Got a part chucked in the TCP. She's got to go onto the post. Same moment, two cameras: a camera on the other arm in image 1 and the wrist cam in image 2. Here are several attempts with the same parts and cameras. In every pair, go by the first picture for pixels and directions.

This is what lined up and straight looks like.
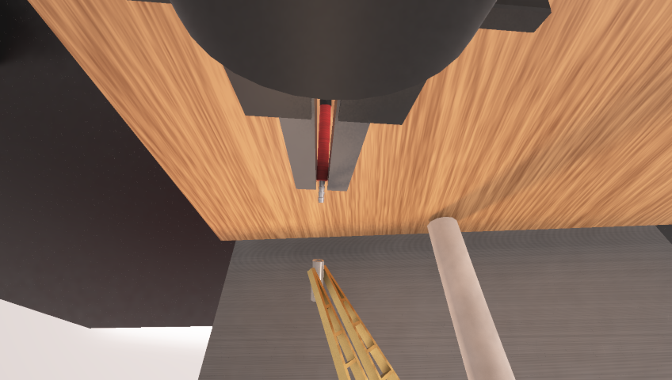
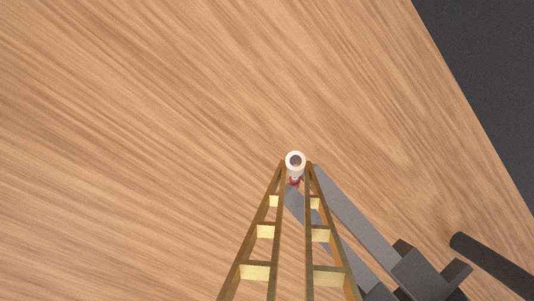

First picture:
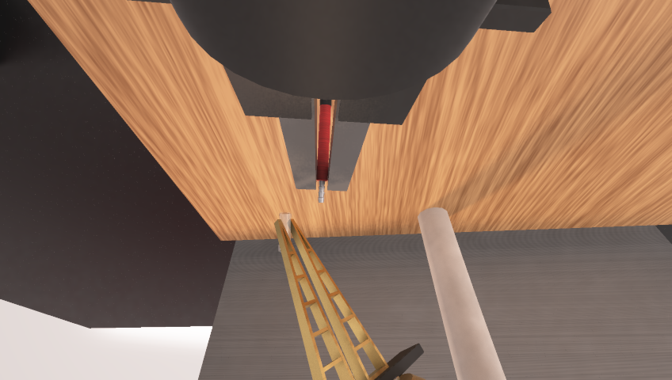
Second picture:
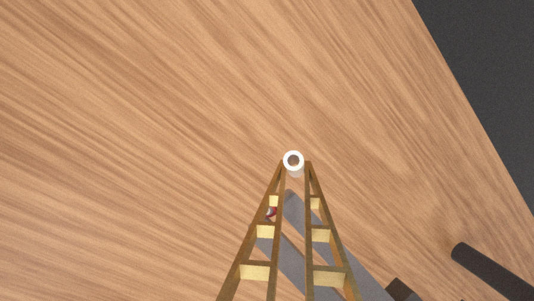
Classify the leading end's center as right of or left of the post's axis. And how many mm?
left, 23 mm
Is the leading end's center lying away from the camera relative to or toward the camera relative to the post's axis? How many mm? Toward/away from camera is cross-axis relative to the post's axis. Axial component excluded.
away, 6 mm
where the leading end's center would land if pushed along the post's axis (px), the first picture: [285, 201]
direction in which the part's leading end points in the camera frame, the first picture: [0.02, -1.00, -0.01]

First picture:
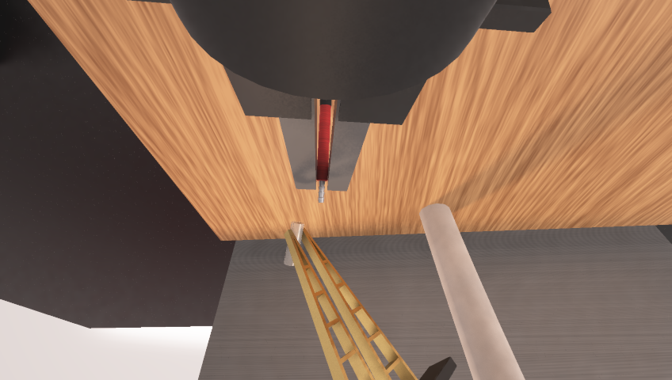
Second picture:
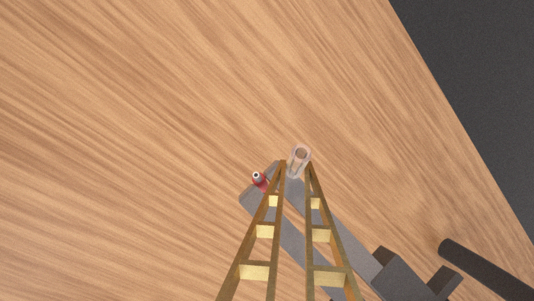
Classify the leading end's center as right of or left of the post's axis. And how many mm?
left, 14 mm
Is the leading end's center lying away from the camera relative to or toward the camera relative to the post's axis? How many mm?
toward, 12 mm
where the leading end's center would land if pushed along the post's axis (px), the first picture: [298, 202]
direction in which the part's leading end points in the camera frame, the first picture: [0.18, -0.98, 0.02]

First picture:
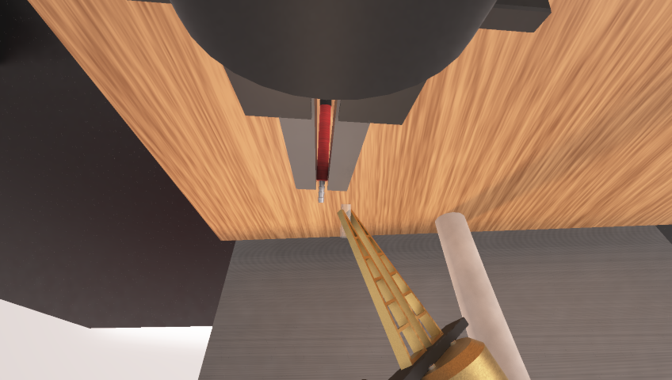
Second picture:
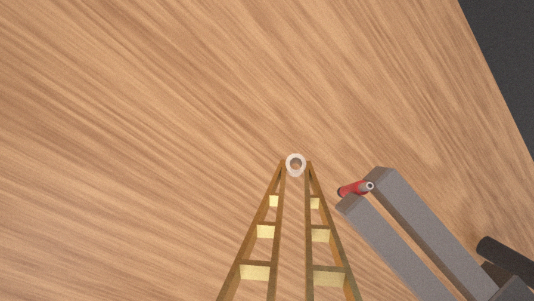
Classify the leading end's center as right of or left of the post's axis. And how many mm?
right, 18 mm
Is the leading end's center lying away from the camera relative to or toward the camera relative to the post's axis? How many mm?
away, 30 mm
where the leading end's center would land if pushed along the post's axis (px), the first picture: [345, 203]
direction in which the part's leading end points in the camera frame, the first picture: [0.01, -1.00, 0.07]

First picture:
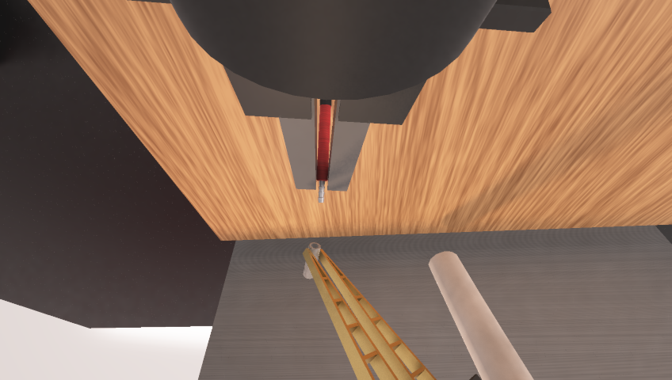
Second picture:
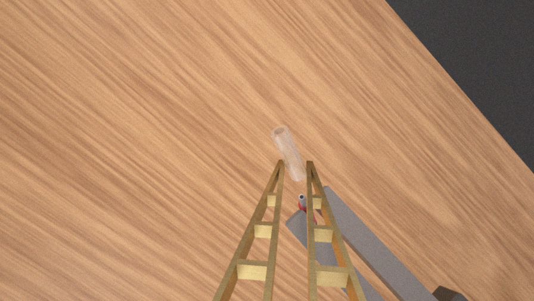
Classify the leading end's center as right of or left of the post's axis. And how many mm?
left, 3 mm
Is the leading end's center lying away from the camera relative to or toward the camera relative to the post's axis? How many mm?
0 mm
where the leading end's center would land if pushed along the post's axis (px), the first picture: [316, 202]
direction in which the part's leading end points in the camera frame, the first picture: [0.20, -0.88, -0.44]
